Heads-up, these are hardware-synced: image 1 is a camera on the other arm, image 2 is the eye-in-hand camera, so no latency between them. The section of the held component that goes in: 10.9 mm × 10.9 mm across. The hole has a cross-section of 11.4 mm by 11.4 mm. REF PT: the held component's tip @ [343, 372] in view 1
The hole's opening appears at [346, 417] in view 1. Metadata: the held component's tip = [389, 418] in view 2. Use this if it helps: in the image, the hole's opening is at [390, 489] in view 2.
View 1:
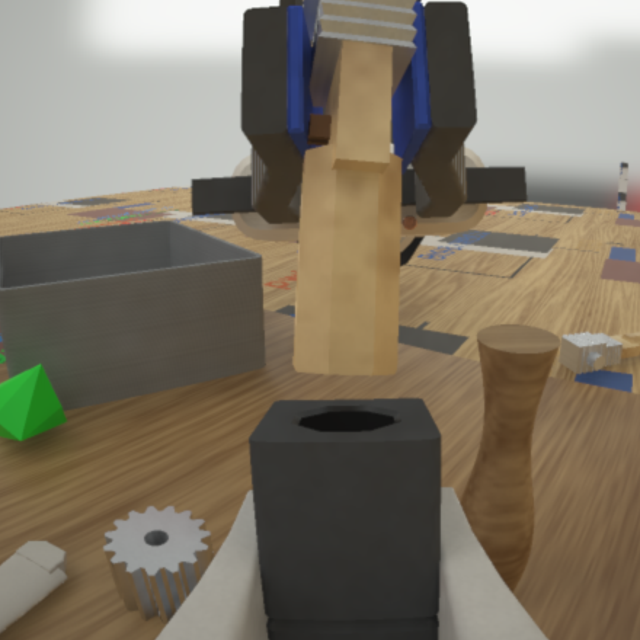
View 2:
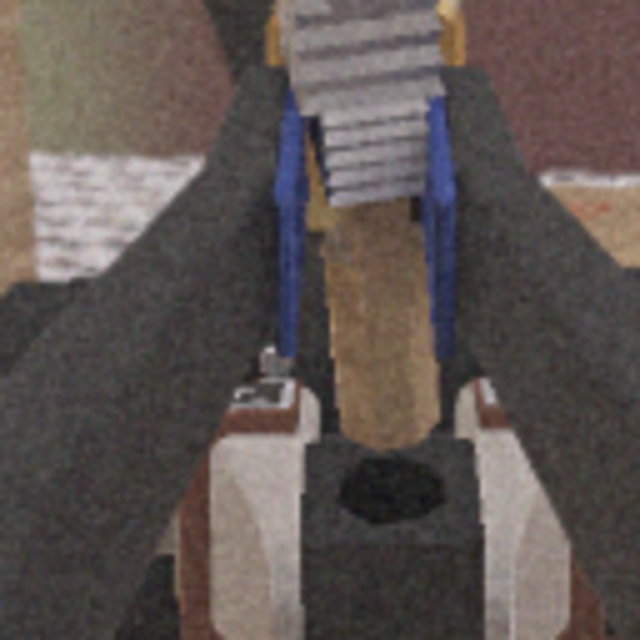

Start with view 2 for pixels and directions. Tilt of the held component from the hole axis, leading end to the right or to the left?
Right

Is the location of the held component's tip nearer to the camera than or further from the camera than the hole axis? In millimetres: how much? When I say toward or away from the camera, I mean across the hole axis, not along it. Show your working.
View 2: leading end at [389, 418], hole at [390, 489]
View 1: leading end at [343, 372], hole at [346, 417]
Let g be the gap along the axis, d the offset away from view 2's camera, and s the offset to the right in view 2
s ≈ 0.0 mm
In view 2 it looks 7.8 mm out along the axis: 0.83 g + 0.56 d = 7.8
In view 1 it looks 5.0 mm out along the axis: 0.97 g - 0.25 d + 0.01 s = 5.0
Solving: g = 6.3 mm, d = 4.6 mm
Answer: 4.6 mm further

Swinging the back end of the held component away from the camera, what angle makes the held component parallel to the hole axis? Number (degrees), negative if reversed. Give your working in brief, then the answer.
If it were straight, the held component would be seen about 58° from end-on
It's seen about 51° from end-on
Its back end leans 58 - 51 = 7° nearer to the camera, so its leading end points further from the camera
Answer: 7
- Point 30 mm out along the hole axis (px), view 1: [341, 165]
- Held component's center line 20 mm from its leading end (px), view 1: [350, 195]
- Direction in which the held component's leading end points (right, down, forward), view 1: [-0.03, 0.98, -0.18]
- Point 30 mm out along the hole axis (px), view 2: [386, 248]
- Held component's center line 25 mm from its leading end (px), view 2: [374, 233]
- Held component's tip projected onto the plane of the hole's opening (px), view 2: [390, 466]
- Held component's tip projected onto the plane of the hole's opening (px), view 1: [345, 427]

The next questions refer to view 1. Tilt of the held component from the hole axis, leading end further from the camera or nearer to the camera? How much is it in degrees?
7 deg nearer

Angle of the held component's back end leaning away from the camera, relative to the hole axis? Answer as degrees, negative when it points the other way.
7

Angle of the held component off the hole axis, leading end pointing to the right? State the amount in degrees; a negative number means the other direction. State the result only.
-3
